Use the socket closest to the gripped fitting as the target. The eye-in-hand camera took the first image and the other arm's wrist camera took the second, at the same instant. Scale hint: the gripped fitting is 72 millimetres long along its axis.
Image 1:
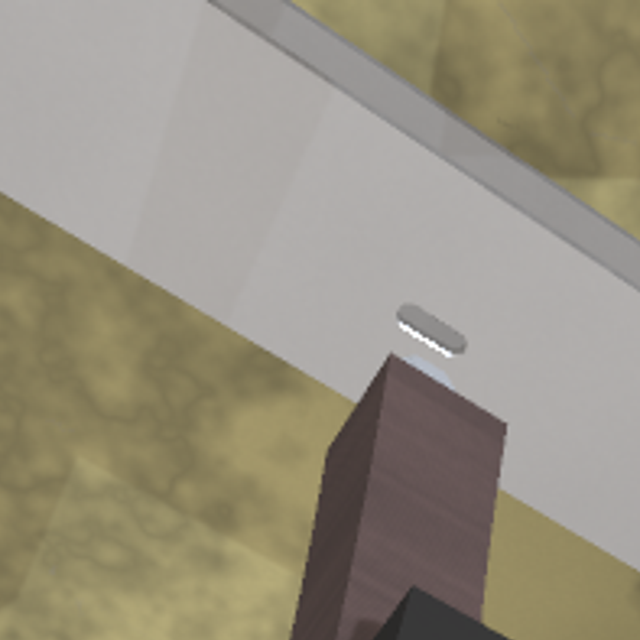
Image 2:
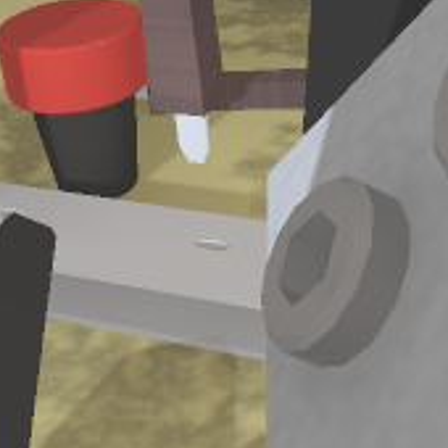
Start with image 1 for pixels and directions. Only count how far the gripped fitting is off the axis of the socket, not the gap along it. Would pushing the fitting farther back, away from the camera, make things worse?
No
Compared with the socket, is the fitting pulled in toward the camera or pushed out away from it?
Pulled in
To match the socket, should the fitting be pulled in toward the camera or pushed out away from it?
Pushed out
